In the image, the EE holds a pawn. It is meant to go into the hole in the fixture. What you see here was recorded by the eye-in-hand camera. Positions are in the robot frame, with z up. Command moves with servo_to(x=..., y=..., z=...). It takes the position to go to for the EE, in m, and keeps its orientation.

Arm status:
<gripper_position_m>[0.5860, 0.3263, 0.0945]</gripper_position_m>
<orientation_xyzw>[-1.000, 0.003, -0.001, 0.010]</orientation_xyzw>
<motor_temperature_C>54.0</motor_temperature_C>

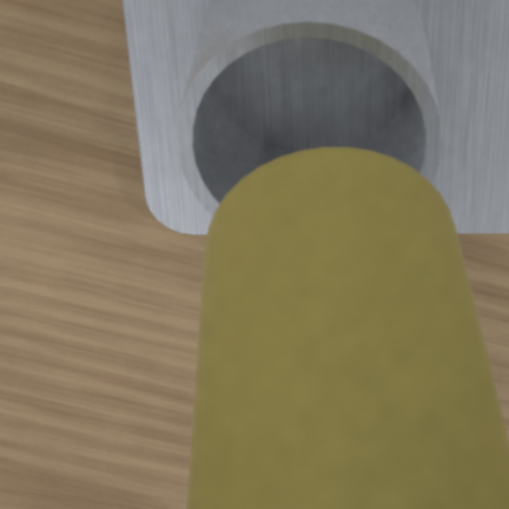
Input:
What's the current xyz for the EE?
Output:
[0.5860, 0.3263, 0.0945]
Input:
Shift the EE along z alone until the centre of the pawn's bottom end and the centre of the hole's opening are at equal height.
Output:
servo_to(x=0.5860, y=0.3263, z=0.0740)
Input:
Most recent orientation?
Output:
[-1.000, 0.003, -0.001, 0.010]
